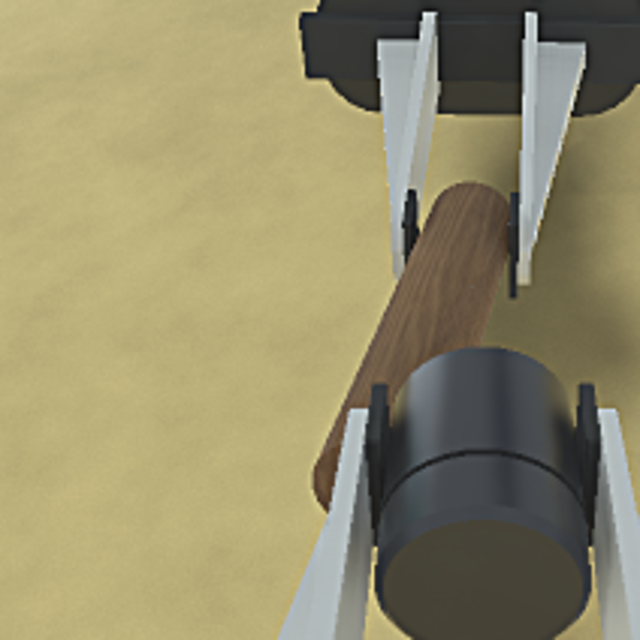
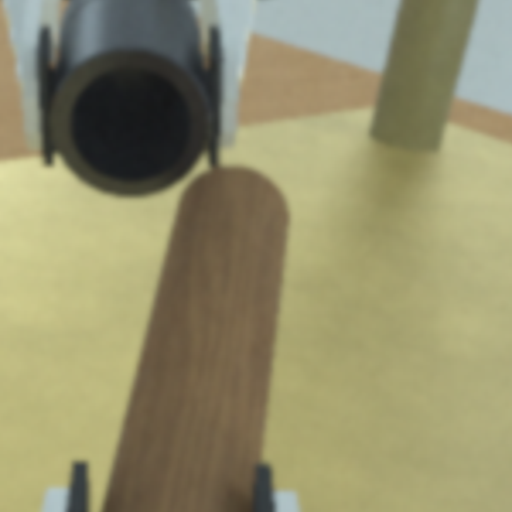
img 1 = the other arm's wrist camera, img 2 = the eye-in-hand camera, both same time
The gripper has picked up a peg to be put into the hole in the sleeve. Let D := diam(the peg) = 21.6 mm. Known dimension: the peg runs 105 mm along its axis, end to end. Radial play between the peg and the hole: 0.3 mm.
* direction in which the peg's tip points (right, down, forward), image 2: [0.13, -0.69, 0.71]
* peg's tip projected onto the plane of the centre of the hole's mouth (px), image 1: (371,500)
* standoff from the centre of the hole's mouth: 2.5 mm
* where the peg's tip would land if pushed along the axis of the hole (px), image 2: (231,210)
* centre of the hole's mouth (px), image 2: (130,126)
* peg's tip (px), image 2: (232,217)
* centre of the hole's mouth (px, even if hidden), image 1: (483,421)
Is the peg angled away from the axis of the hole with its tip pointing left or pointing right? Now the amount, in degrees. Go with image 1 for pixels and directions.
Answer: left, 9 degrees
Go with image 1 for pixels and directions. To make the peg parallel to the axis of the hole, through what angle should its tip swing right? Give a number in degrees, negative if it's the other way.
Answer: 9
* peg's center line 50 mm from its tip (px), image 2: (203,376)
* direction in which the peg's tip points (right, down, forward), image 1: [-0.16, 0.61, -0.78]
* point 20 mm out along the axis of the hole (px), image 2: (131,181)
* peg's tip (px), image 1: (372,490)
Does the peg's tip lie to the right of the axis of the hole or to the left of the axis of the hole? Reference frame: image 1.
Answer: left
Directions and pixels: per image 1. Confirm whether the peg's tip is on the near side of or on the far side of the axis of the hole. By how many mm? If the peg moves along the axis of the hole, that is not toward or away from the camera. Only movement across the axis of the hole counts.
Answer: far side, 18.6 mm
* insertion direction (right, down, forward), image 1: [0.00, 0.62, -0.79]
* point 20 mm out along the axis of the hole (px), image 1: (483,353)
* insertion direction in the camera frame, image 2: [-0.03, -0.69, 0.72]
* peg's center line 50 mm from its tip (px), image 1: (429,338)
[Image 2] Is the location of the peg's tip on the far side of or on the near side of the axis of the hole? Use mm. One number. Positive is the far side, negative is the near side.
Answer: 18.7
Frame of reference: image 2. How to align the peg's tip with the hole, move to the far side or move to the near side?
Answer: near side
